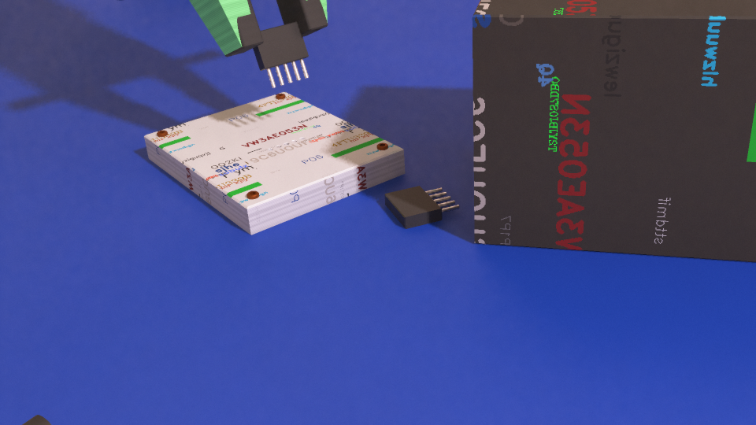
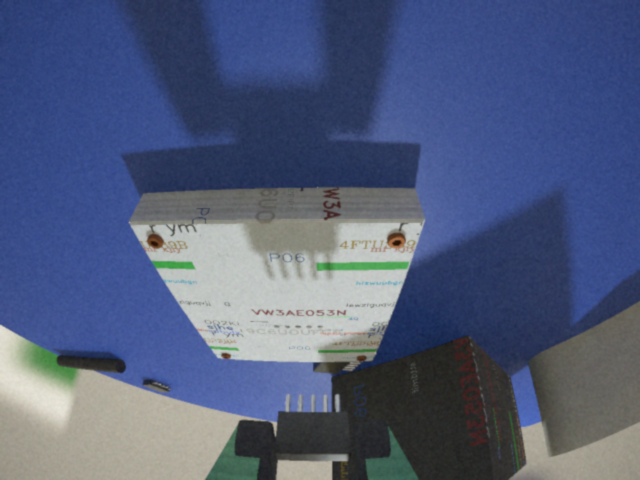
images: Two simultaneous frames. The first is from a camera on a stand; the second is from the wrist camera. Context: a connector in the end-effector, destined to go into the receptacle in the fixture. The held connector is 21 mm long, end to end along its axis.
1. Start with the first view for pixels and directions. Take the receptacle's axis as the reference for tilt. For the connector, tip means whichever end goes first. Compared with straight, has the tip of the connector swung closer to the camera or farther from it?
closer
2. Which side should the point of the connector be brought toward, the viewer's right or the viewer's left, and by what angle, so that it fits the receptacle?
The viewer's left, 11.0°
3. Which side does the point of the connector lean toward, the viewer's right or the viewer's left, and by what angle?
The viewer's right, 11.0°
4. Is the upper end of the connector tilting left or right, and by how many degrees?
Left, 11.0 degrees
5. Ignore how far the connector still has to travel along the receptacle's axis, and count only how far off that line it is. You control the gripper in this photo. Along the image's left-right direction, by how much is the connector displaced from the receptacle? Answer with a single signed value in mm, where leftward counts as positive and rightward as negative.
-4 mm
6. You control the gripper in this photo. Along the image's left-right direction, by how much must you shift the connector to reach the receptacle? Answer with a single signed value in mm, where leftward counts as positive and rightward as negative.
+4 mm
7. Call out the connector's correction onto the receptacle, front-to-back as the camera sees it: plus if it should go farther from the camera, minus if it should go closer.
-3 mm
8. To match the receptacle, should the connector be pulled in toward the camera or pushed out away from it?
Pulled in
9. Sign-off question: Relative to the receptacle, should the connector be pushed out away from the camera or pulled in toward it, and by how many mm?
In toward the camera, 3 mm
